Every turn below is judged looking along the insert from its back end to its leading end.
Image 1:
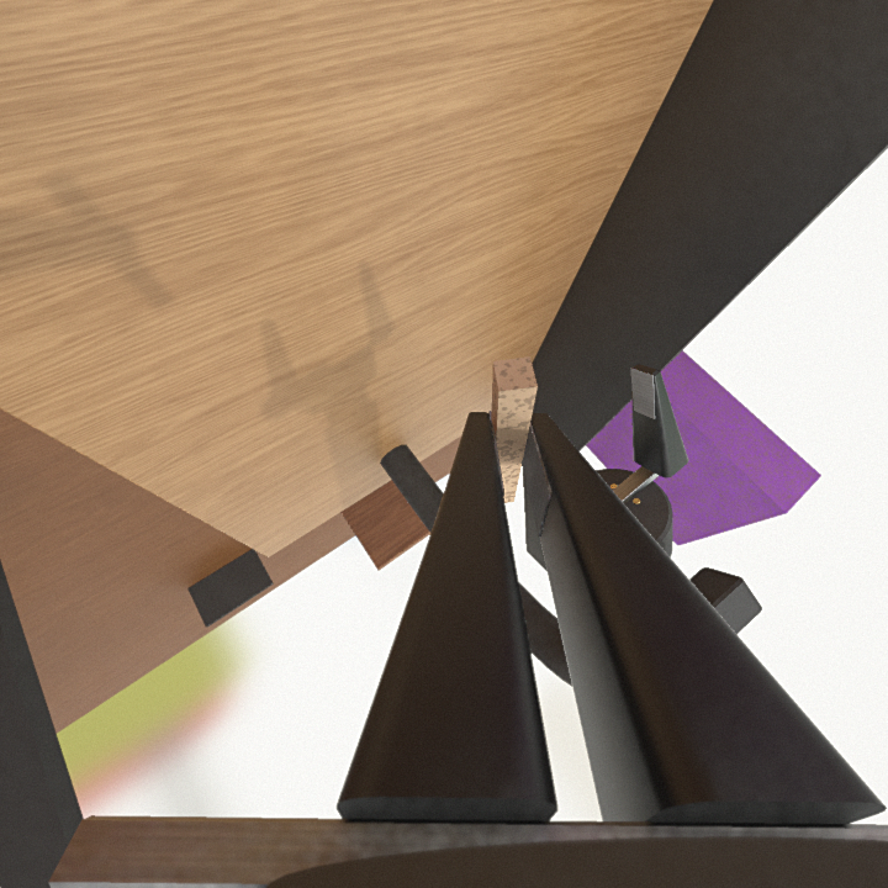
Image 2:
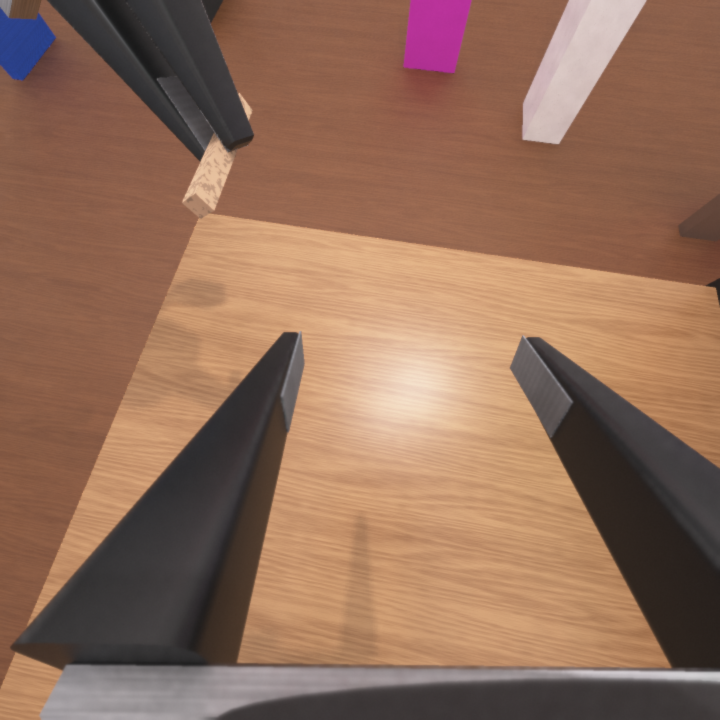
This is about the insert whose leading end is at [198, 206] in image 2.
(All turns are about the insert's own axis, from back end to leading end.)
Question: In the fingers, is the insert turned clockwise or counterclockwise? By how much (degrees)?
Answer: counterclockwise, 6 degrees
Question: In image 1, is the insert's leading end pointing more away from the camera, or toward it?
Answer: away
